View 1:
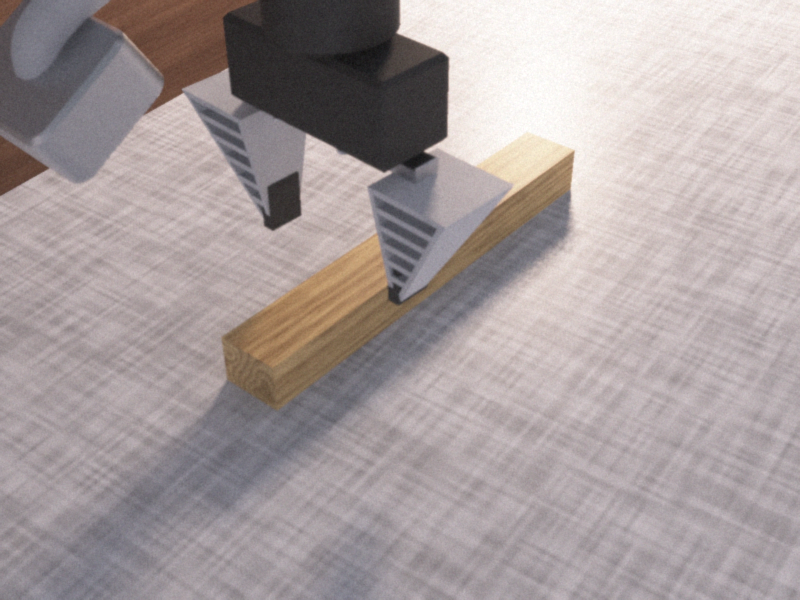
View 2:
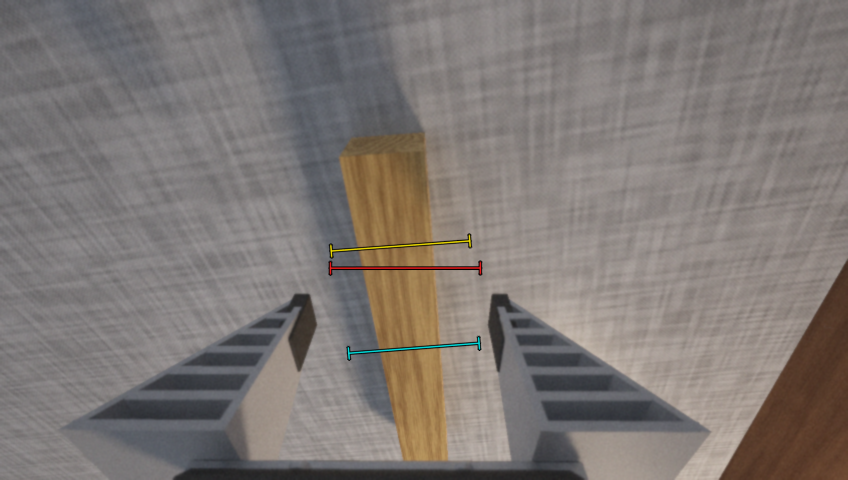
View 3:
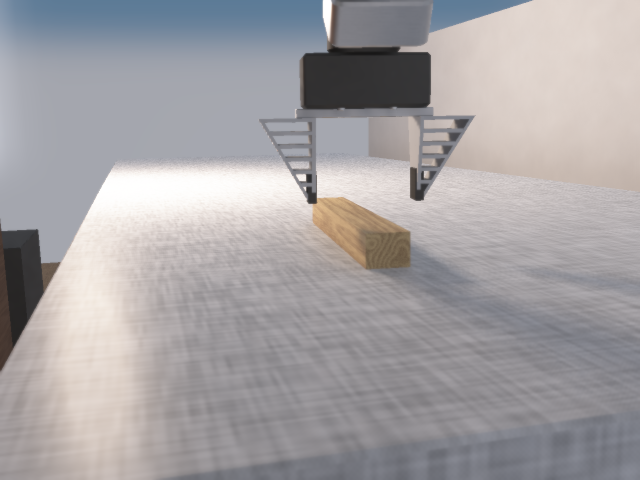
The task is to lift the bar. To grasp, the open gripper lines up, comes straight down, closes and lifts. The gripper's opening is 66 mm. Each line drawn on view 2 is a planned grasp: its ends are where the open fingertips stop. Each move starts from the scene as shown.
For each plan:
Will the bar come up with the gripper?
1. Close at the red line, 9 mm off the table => Yes.
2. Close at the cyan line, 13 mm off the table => Yes.
